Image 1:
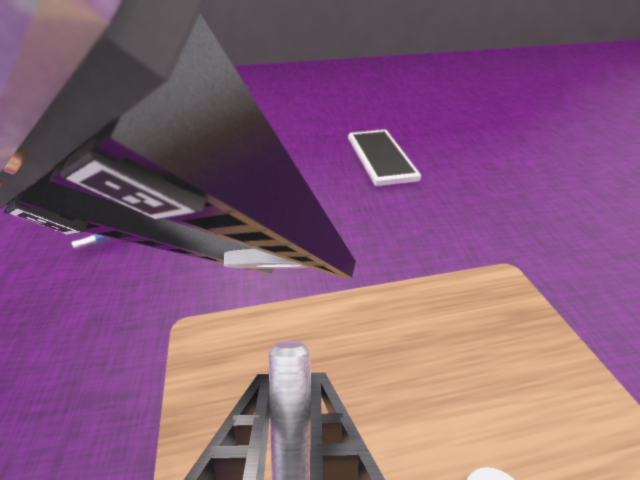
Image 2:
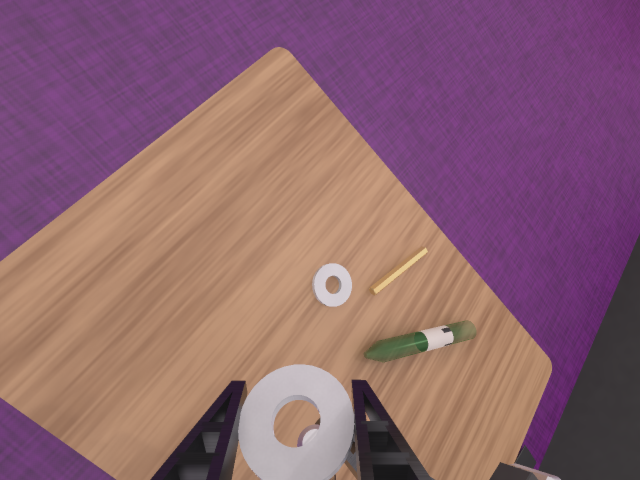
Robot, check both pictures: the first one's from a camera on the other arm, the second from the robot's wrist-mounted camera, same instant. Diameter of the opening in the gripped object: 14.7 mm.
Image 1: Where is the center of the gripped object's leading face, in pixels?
(278,265)

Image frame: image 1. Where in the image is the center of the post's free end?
(289,344)

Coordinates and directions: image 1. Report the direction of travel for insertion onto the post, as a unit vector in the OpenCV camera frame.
[0.03, 1.00, -0.03]

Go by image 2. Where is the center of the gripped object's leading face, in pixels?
(297,424)

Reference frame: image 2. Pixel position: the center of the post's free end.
(315,442)

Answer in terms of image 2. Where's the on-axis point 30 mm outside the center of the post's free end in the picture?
(311,419)

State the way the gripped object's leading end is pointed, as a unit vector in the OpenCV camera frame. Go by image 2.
[0.10, 0.70, 0.71]

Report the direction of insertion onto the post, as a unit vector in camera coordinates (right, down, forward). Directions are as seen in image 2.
[0.04, 0.64, 0.76]

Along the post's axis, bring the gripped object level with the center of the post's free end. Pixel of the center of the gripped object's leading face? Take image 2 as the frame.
(302,442)

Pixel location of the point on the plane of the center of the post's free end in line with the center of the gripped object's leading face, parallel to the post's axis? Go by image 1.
(280,342)

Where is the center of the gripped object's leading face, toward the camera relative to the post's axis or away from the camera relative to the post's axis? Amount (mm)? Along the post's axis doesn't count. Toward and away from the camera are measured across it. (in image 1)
Away, 3.5 mm

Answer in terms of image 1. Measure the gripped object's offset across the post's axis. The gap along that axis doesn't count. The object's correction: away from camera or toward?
Toward the camera.

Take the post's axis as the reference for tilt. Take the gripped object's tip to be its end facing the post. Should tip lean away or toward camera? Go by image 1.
away

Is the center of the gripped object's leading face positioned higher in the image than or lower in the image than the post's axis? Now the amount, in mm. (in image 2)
Higher, 0.1 mm
